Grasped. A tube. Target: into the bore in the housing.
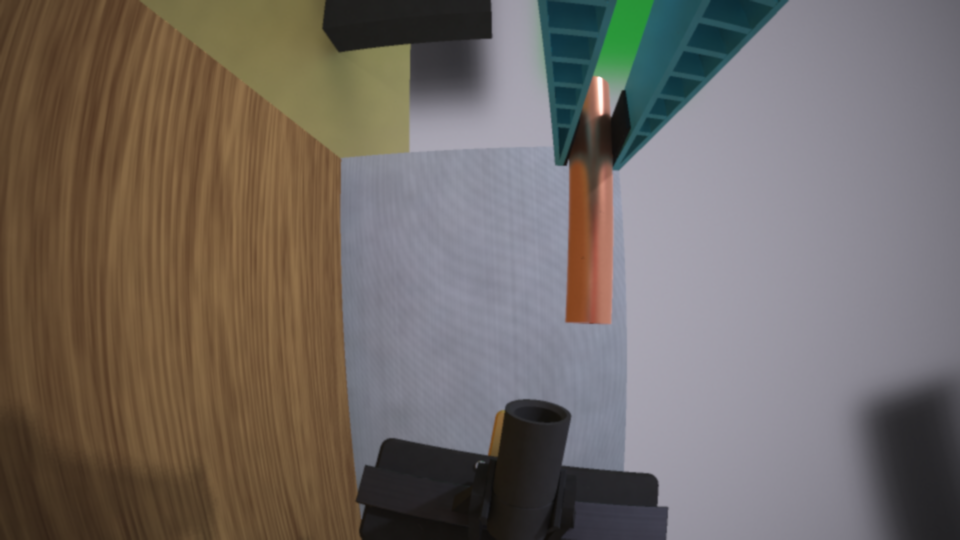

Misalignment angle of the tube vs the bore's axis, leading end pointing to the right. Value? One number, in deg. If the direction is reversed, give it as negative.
6
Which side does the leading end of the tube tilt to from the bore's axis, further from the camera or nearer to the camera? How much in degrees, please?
nearer, 11 degrees
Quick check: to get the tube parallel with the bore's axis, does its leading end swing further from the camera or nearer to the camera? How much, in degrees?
further, 11 degrees
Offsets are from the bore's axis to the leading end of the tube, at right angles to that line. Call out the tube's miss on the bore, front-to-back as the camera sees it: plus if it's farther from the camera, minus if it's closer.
+3.4 mm
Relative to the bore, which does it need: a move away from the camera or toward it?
toward
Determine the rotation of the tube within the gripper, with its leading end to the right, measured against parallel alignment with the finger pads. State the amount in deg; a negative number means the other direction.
0
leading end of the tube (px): (588, 323)
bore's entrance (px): (538, 411)
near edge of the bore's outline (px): (535, 419)
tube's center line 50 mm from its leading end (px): (590, 149)
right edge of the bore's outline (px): (562, 415)
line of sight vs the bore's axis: 69 degrees
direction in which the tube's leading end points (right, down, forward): [-0.06, 0.99, -0.13]
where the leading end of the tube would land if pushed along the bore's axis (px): (572, 412)
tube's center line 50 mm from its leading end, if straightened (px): (610, 139)
